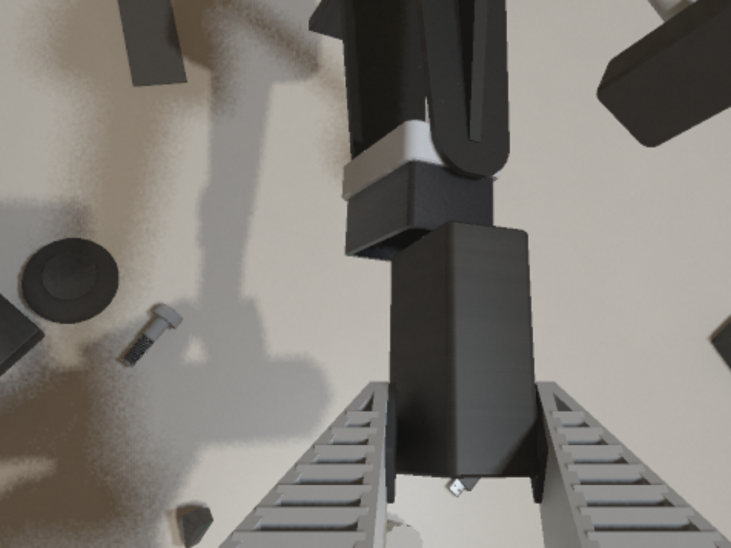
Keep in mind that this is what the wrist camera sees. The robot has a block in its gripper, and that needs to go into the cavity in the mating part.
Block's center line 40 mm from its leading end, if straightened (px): (454, 436)
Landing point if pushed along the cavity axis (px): (455, 231)
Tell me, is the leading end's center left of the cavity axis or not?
No
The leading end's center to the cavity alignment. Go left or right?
Left
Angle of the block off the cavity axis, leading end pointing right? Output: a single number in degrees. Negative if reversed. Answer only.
-1
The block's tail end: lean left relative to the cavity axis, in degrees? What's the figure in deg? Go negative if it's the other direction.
-1
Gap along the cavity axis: 2.8 mm
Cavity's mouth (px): (415, 247)
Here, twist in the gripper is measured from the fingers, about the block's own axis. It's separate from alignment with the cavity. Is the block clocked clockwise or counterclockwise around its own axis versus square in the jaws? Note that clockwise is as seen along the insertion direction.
Clockwise
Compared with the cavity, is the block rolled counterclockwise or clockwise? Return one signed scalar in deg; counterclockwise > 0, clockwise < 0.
6
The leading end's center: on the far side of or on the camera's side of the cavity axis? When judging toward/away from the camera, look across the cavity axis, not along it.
Camera's side
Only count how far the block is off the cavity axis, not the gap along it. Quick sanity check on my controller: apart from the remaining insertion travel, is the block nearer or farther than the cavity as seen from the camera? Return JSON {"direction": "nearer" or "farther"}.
{"direction": "nearer"}
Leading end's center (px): (455, 243)
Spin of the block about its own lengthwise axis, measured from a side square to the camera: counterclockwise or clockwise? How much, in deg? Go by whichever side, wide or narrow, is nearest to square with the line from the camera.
Clockwise, 27°
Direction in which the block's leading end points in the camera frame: [0.00, -0.94, 0.33]
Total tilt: 2°
